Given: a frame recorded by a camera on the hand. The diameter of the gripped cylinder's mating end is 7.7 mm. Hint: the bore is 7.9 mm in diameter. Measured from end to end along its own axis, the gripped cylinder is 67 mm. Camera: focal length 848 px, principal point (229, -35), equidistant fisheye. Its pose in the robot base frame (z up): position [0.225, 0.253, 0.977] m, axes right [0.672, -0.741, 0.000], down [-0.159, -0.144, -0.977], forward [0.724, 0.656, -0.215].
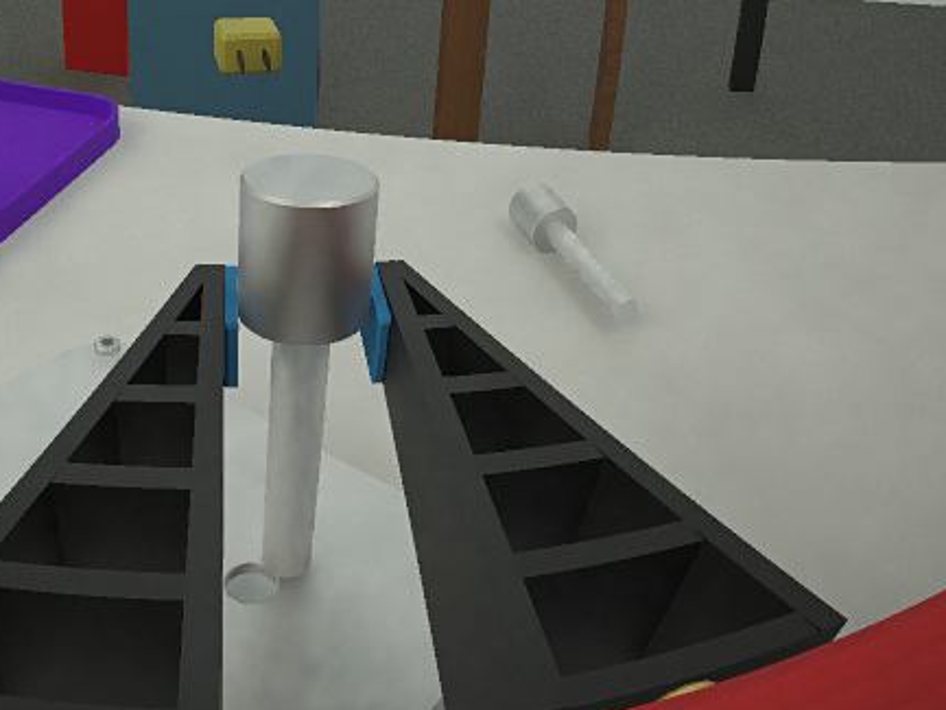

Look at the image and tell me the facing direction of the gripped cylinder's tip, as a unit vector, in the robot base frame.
[-0.08, -0.05, -1.00]
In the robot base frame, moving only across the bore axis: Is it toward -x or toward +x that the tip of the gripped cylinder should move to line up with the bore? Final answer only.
-x
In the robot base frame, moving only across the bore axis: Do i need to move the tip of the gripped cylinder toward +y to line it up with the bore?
yes
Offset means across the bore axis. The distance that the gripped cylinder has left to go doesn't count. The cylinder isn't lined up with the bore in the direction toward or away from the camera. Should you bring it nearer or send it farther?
Nearer
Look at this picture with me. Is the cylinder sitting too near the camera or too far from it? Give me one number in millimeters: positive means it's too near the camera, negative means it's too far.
-4.6 mm
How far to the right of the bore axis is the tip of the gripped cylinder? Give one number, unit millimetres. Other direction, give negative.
5.1
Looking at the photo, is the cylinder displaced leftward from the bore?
No
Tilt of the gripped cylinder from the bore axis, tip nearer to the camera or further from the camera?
nearer
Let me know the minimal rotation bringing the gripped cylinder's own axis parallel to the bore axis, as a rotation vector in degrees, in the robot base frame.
[3, -4, 0]
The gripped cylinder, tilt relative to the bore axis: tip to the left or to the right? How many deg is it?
0°
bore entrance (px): (251, 583)
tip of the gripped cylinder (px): (286, 560)
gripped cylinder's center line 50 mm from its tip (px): (303, 299)
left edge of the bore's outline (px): (225, 581)
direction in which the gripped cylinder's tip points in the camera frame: [-0.01, 0.99, 0.13]
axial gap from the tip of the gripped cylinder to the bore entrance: 0.5 mm
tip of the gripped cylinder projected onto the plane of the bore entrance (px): (285, 562)
